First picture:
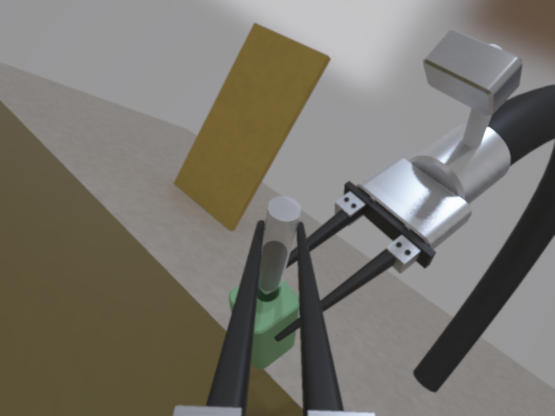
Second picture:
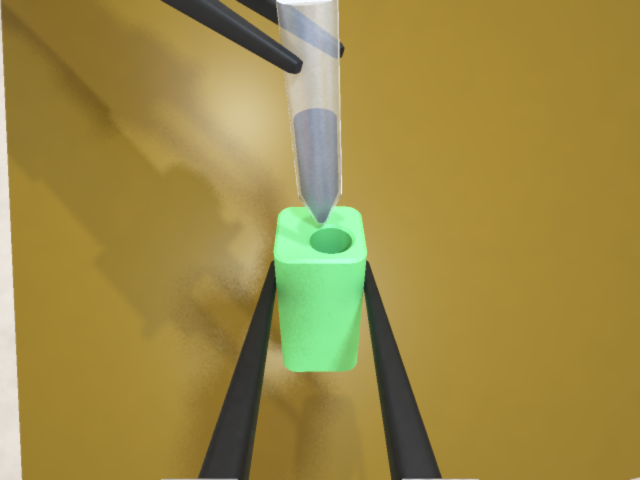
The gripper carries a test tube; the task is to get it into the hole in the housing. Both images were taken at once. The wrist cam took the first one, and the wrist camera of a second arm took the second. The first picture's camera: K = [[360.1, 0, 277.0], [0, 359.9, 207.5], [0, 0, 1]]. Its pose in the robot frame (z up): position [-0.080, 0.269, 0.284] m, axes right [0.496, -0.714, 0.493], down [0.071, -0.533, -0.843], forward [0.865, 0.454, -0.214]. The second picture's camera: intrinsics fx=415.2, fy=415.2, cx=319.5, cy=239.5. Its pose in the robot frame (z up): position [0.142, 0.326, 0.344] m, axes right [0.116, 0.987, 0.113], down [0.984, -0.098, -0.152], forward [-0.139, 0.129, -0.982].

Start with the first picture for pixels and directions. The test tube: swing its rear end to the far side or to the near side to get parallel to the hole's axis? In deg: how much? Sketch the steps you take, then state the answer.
Tip at [265, 291]
50 mm back along its center line: [276, 243]
If it were straight, that would be at [264, 244]
The difference has a component of 1.6 px to the far side
At about 1.58 px/mm, that's 1.6 / 1.58 = 1.0 mm
Its rear end leans asin(1.0 / 50) = 1° that way, so its tip points to the near side
Answer: 1° to the near side

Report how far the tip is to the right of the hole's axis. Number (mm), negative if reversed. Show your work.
Tip at [265, 291], hole at [266, 289]
Gap along the axis ≈ 5.7 mm
Pushed straight in, it lands at [266, 295]
Its miss has a component of 0.7 px left
Scale that way ≈ 1.57 px/mm
Offset = 0.7 / 1.57 = 0.4 mm
Answer: -0.4

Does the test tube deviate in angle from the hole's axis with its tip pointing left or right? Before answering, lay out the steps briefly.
Tip at [265, 291]
50 mm back along its center line: [276, 243]
If it were straight, that would be at [264, 244]
The difference has a component of 12.0 px right
At about 1.93 px/mm, that's 12.0 / 1.93 = 6.2 mm
Its rear end leans asin(6.2 / 50) = 7° that way, so its tip points left
Answer: left

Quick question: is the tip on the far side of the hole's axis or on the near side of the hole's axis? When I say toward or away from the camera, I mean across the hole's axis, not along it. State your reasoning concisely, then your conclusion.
The first picture: tip at [265, 291], hole at [266, 289]
The second picture: tip at [321, 221], hole at [330, 238]
Let g be the gap along the axis, d the offset away from the first picture's camera, and s the offset to the right in the first picture
s ≈ -0.5 mm
In the first picture it looks -1.3 mm out along the axis: 0.48 g + 0.88 d = -1.3
In the second picture it looks 6.3 mm out along the axis: 0.79 g - 0.32 d - 0.52 s = 6.3
Solving: g = 5.8 mm, d = -4.6 mm
Answer: near side
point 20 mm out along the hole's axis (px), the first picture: [266, 272]
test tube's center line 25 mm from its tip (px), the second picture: [318, 167]
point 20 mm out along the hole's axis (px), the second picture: [331, 193]
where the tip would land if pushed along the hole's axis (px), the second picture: [321, 233]
